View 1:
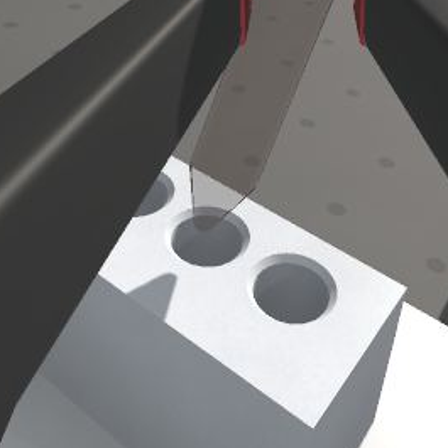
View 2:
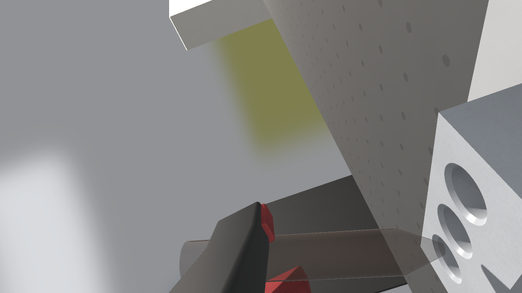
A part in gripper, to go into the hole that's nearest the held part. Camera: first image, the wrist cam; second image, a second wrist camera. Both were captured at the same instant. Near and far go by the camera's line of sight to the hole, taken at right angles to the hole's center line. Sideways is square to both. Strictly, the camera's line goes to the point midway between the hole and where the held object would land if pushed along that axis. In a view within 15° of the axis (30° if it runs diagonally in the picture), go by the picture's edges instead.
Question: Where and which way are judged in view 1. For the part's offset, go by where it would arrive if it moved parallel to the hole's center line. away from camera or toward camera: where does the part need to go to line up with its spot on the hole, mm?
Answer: away from camera, 5.5 mm

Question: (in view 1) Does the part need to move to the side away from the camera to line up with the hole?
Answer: Yes

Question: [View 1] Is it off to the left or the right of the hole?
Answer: left

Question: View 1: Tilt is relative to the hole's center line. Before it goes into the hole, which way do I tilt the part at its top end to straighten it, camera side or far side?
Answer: Camera side

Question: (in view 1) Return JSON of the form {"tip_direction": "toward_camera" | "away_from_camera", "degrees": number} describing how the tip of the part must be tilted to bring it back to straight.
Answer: {"tip_direction": "away_from_camera", "degrees": 5.5}

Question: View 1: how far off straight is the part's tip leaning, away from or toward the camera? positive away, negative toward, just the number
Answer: -5.5°

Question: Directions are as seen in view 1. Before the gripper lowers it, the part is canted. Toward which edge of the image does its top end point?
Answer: Right
